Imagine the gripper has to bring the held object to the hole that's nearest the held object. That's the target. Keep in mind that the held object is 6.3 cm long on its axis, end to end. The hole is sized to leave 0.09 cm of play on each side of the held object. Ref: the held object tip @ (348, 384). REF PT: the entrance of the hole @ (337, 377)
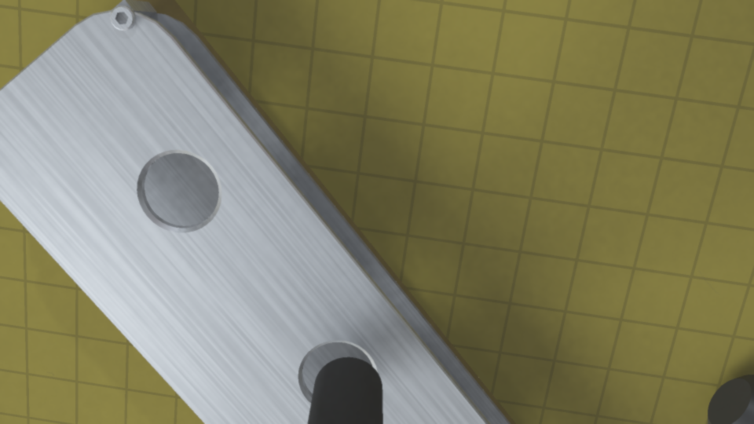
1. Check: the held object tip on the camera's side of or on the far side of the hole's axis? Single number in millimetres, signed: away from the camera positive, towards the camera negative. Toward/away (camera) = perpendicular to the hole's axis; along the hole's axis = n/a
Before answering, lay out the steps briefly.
Tip at (348, 384), hole at (337, 377)
Gap along the axis ≈ 7.3 mm
Pushed straight in, it lands at (349, 370)
Its miss has a component of 8.1 px towards the camera
Scale that way ≈ 3.85 px/mm
Offset = 8.1 / 3.85 = 2.1 mm
Answer: -2.1

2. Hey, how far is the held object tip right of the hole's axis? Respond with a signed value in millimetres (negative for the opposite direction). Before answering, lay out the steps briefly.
Tip at (348, 384), hole at (337, 377)
Gap along the axis ≈ 7.3 mm
Pushed straight in, it lands at (349, 370)
Its miss has a component of 11.2 px right
Scale that way ≈ 4.2 px/mm
Offset = 11.2 / 4.2 = 2.7 mm
Answer: 2.7
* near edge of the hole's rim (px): (341, 343)
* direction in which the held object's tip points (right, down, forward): [0.00, -0.24, 0.97]
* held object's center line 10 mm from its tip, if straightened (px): (347, 406)
